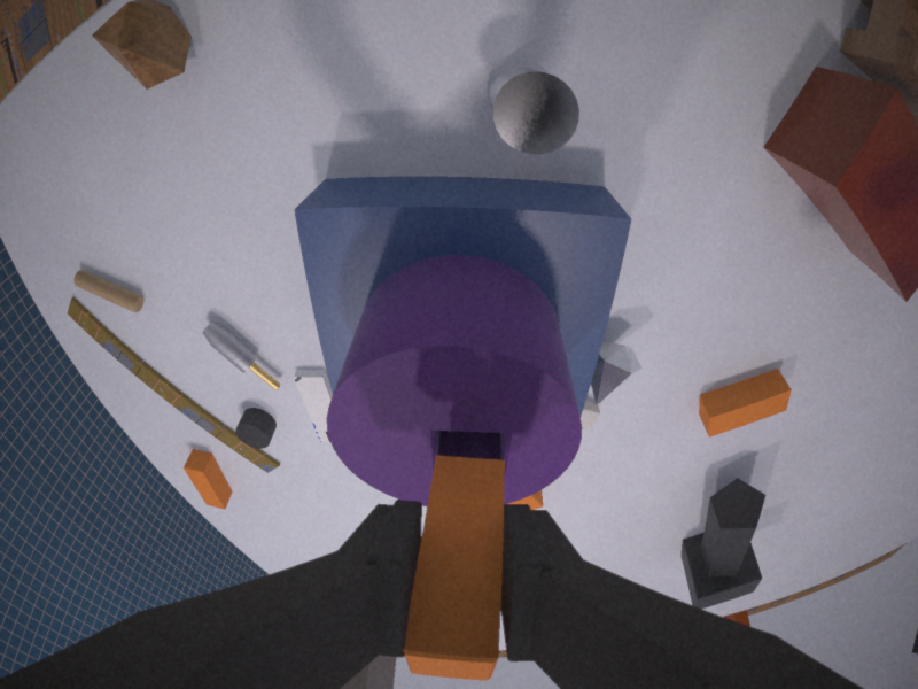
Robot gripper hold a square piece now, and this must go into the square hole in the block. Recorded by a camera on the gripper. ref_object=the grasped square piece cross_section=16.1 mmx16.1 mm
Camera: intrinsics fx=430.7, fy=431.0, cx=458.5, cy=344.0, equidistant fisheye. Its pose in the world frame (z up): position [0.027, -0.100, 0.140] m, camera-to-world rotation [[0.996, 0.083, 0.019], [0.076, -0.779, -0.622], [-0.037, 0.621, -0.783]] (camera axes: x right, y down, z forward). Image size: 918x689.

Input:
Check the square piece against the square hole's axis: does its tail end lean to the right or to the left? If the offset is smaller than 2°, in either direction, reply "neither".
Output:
Left
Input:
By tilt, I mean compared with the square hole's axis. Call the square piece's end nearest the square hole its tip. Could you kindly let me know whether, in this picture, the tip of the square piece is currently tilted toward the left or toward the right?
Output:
The tip is tilted toward the right.
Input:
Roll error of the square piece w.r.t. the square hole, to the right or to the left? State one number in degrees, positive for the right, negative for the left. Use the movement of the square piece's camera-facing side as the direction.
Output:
0
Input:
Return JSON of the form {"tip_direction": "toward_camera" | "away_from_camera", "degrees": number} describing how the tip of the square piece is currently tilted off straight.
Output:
{"tip_direction": "away_from_camera", "degrees": 6}
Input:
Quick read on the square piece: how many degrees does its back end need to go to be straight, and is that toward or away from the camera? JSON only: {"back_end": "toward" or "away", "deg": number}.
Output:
{"back_end": "away", "deg": 6}
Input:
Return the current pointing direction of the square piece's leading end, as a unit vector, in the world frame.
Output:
[0.06, -0.09, -0.99]
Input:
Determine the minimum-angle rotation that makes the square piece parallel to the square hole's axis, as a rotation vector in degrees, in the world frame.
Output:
[5, 3, 0]
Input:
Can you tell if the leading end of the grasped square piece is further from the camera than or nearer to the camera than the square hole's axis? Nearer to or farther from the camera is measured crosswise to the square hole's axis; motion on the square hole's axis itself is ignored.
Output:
Nearer
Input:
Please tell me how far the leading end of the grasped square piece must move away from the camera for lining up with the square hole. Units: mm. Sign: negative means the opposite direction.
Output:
2.5
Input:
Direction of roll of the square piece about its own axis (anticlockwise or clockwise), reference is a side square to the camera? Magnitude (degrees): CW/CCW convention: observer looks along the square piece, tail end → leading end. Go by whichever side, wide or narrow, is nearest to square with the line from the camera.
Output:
Anticlockwise, 1°
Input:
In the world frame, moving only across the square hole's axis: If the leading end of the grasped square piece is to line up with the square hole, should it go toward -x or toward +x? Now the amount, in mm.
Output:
+x, 0.3 mm
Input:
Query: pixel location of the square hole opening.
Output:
(470, 456)
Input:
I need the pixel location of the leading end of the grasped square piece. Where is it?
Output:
(469, 477)
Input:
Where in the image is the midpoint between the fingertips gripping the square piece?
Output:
(460, 544)
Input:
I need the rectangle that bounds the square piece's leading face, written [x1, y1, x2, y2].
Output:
[439, 455, 501, 496]
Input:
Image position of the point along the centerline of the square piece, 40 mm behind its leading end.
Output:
(454, 630)
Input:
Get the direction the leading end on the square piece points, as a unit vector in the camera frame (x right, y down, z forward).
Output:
[0.09, -0.54, 0.84]
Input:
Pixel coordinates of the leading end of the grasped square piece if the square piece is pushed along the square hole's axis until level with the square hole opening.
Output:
(470, 450)
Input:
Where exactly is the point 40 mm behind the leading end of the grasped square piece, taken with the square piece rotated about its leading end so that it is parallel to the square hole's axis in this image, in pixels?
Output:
(464, 636)
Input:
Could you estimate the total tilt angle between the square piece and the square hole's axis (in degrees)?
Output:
6°
